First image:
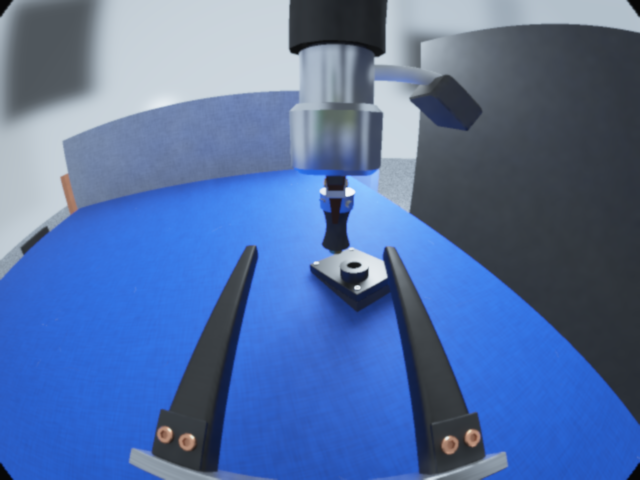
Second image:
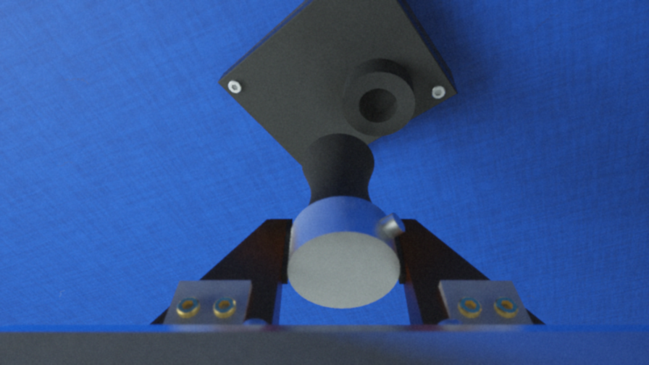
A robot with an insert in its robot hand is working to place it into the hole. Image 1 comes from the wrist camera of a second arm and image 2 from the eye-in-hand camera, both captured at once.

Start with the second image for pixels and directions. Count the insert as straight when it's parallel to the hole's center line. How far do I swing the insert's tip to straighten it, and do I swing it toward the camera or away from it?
5°, toward the camera
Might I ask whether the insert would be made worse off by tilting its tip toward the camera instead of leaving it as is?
No
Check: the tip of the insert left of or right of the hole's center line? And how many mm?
left, 13.6 mm
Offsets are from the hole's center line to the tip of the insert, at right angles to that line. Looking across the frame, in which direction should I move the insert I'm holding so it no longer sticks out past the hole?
To the right.
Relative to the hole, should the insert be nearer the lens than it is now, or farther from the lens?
Nearer
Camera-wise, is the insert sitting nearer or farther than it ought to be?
farther
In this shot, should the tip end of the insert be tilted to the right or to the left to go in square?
It should be tilted to the right.
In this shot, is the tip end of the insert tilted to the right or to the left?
It's tilted to the left.
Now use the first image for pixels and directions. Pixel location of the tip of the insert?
[335, 251]
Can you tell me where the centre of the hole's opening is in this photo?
[354, 265]
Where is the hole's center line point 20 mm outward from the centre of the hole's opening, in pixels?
[353, 245]
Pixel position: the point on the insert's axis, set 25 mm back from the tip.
[336, 227]
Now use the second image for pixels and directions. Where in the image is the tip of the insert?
[337, 154]
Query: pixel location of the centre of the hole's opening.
[378, 106]
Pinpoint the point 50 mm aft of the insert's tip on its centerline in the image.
[342, 247]
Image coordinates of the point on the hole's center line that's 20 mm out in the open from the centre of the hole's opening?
[377, 136]
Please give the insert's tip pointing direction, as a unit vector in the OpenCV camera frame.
[0.00, -0.58, 0.81]
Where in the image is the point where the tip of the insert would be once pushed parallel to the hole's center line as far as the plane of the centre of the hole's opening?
[339, 141]
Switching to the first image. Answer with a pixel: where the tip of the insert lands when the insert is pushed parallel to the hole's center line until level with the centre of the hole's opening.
[336, 259]
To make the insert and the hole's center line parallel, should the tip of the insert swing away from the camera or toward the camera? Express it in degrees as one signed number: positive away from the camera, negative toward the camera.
-6
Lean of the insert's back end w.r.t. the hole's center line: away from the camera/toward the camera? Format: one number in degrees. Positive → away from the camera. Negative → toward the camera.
-6
